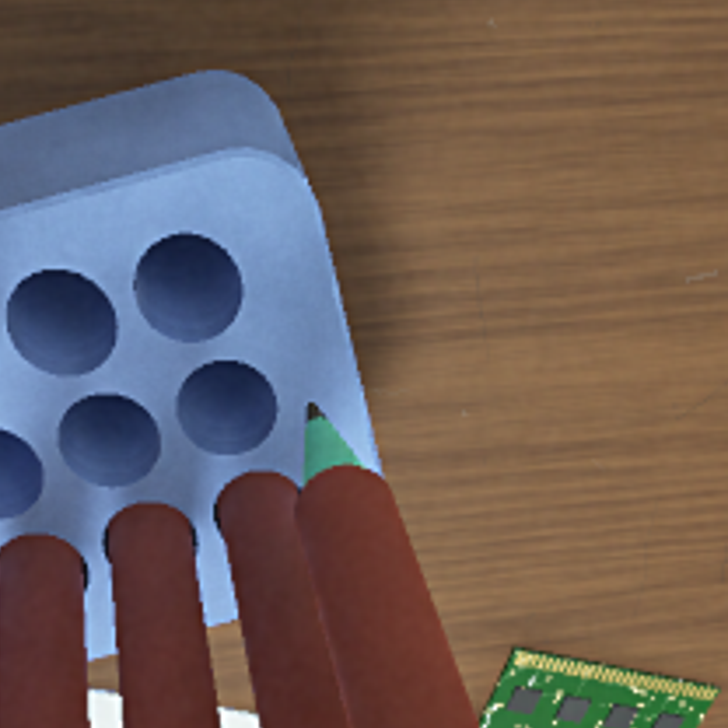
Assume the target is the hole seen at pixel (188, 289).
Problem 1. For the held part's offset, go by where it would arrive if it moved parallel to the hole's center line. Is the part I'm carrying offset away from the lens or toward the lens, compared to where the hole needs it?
It's offset away from the lens.
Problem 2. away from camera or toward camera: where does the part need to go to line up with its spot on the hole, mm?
toward camera, 18.1 mm
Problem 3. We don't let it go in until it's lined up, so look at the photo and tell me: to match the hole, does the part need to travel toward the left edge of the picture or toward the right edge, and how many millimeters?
Toward the left edge, 13.8 mm
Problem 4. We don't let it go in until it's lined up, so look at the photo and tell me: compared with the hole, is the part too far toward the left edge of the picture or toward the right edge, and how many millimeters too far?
Toward the right edge, 13.8 mm
